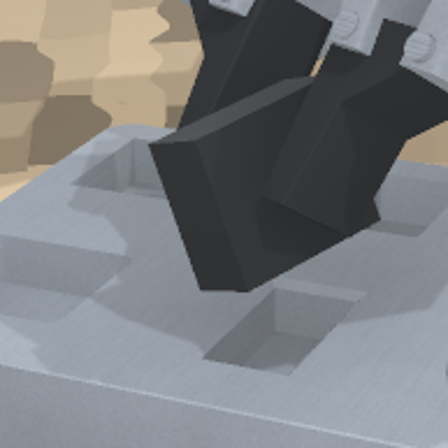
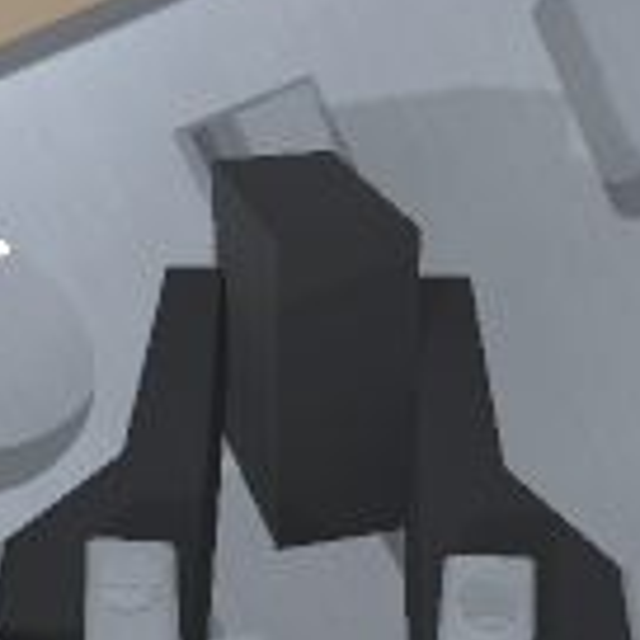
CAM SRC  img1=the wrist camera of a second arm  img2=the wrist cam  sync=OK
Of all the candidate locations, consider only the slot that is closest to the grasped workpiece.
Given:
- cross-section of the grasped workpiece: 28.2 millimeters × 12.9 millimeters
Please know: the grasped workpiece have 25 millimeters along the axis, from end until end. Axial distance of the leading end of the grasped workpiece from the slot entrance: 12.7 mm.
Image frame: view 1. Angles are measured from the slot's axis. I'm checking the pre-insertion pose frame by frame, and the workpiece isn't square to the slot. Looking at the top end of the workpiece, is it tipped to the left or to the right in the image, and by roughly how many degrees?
To the left, about 17.7°
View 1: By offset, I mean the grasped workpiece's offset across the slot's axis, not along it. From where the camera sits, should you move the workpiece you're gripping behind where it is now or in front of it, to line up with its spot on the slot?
Behind
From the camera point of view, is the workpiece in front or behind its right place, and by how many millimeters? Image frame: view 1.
In front, 1.7 mm
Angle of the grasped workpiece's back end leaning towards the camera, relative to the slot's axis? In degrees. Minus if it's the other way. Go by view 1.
-9.2
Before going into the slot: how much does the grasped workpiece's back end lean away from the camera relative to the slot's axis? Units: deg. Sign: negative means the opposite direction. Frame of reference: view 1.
+9.2
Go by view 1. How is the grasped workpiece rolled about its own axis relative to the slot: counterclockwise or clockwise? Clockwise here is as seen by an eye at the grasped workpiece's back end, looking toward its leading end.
Clockwise
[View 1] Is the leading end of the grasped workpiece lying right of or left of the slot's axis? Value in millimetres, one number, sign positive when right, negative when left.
+2.0
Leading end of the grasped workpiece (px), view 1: (291, 255)
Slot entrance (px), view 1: (279, 323)
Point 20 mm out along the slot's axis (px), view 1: (277, 208)
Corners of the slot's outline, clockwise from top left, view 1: (197, 353), (274, 280), (356, 294), (284, 370)
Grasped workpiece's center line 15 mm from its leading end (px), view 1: (260, 167)
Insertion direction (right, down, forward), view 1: [0.06, 0.92, 0.39]
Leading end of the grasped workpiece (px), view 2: (272, 283)
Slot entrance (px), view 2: (301, 224)
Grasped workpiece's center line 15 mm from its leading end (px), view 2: (315, 343)
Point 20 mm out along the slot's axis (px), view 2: (294, 318)
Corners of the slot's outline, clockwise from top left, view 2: (186, 137), (305, 88), (411, 308), (297, 351)
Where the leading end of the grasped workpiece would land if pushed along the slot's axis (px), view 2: (278, 227)
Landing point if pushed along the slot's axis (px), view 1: (291, 327)
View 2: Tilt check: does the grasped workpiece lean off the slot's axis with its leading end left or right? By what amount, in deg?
17.8° left
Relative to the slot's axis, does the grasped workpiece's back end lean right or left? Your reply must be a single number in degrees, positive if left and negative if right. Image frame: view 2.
-17.8
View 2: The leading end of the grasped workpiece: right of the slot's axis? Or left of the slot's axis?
Left
